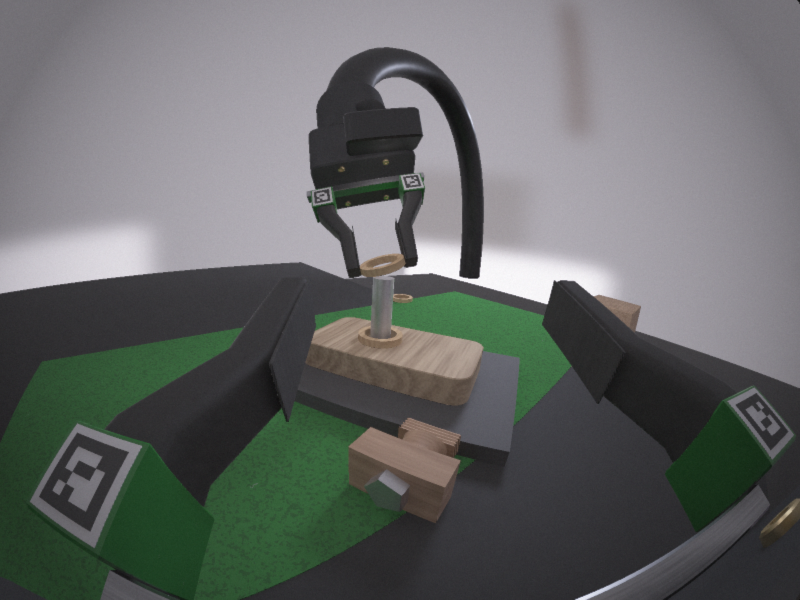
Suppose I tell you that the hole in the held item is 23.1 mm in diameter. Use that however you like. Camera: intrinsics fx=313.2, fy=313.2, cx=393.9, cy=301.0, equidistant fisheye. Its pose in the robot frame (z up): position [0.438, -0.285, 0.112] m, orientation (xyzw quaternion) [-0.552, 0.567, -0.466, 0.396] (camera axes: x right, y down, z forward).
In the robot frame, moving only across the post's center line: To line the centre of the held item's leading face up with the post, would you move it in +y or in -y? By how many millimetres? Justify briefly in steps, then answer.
Move right ≈ 0.7 mm, along [-0.05, -1.00, 0.00]
Move away from the camera ≈ -7.6 mm, along [1.00, -0.05, 0.00]
y: 0.7 × -1.0 + -7.6 × -0.05 = -0.3 mm
Answer: -y, 0.3 mm
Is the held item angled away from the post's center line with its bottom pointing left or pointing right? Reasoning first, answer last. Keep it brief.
Bottom at (383, 268)
10 mm back along its center line: (379, 254)
If it were straight, that would be at (384, 254)
The difference has a component of 4.3 px left
At about 1.46 px/mm, that's 4.3 / 1.46 = 2.9 mm
Its back end leans asin(2.9 / 10) = 17° that way, so its bottom points right
Answer: Right
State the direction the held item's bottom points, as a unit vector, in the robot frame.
[0.13, -0.30, -0.94]
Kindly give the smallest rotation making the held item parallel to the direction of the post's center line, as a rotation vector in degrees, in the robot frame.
[18, 8, 0]
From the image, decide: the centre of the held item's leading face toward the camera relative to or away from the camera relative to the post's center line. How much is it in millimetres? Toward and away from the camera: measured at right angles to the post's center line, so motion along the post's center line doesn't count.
Can't tell exactly from this view: probably between 5.0 mm toward and 11.0 mm away. A closer look or another angle would help.
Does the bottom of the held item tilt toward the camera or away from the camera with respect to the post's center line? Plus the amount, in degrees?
Away, 9°
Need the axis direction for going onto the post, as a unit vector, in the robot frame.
[0.00, 0.00, -1.00]
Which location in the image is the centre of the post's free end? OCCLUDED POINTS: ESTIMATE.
(383, 277)
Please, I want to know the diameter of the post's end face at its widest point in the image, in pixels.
21 px
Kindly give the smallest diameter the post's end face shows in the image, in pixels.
4 px
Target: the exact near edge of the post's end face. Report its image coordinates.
(383, 279)
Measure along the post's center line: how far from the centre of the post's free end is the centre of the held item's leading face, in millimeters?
5.2 mm
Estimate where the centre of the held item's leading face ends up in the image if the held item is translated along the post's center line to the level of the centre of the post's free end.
(382, 275)
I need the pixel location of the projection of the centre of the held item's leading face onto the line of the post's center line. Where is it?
(384, 270)
